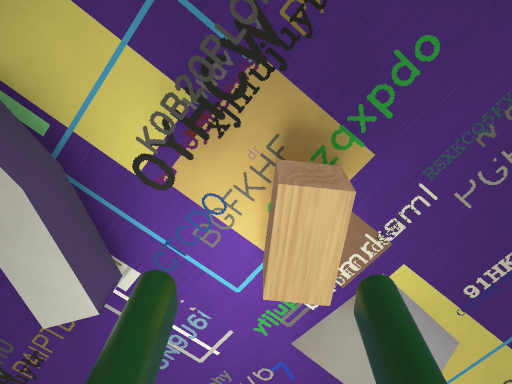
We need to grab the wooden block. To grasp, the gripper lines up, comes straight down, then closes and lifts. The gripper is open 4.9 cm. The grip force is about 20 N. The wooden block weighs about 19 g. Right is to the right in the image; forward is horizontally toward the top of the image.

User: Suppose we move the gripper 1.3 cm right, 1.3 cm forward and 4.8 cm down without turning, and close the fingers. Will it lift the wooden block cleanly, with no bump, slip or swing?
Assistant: Yes.
